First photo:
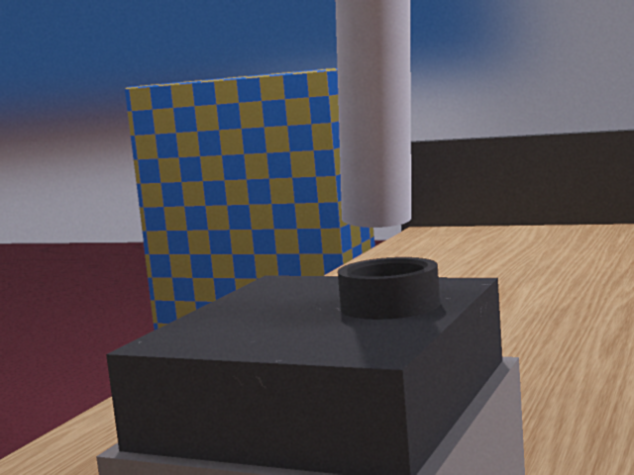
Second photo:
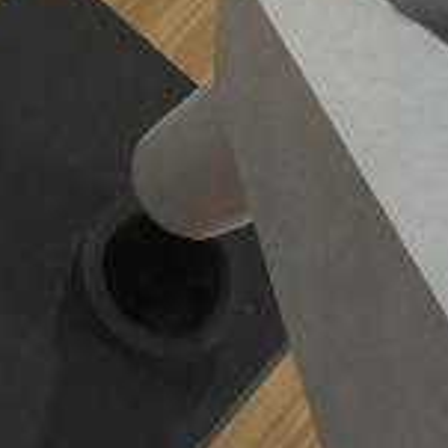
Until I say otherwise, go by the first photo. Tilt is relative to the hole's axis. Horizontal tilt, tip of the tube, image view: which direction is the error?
Left
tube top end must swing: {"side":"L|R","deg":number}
{"side":"L","deg":3}
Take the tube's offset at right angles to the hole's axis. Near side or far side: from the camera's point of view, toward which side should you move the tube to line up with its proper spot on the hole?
Near side
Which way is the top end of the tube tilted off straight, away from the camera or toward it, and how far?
Toward the camera, 7 degrees
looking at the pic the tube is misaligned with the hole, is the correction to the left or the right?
to the right
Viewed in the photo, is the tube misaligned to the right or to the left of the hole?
Left
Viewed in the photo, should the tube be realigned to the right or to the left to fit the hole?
Right
